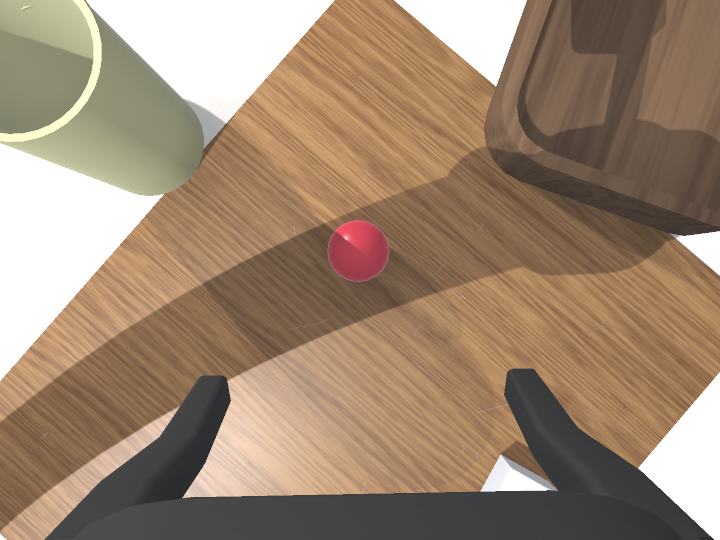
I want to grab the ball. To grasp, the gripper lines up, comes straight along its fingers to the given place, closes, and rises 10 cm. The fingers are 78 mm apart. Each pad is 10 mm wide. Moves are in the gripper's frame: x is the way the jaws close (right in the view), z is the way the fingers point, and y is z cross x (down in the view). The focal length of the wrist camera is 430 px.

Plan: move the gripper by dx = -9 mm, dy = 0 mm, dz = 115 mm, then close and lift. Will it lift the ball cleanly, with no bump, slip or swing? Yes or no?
No

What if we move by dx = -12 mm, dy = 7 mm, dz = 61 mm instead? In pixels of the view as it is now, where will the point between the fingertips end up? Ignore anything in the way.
(336, 307)

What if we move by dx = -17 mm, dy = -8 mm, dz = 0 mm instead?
(305, 363)

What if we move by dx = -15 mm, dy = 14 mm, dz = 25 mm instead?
(322, 374)

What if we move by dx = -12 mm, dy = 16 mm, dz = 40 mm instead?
(333, 353)

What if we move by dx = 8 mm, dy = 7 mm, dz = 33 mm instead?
(386, 342)

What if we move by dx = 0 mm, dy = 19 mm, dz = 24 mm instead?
(366, 387)

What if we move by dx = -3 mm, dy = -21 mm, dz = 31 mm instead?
(353, 275)
